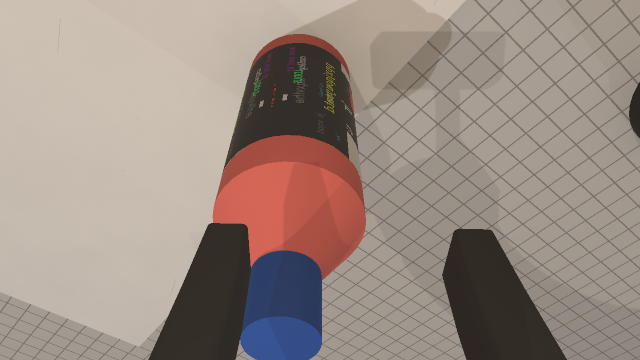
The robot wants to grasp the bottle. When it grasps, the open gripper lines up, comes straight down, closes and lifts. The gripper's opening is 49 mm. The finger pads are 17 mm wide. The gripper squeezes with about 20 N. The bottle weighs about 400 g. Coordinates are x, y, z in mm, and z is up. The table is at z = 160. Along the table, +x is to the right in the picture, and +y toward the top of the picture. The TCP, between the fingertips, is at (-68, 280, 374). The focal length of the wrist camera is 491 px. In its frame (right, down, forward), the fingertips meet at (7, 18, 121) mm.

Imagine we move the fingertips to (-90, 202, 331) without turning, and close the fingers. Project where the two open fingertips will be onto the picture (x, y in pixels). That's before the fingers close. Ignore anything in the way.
(223, 309) and (342, 312)

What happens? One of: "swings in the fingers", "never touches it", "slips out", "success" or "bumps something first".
slips out

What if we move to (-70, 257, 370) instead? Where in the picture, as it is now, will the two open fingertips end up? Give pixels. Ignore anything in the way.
(251, 300) and (425, 303)

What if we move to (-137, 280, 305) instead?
(79, 111) and (216, 115)

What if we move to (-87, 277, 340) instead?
(200, 178) and (360, 182)
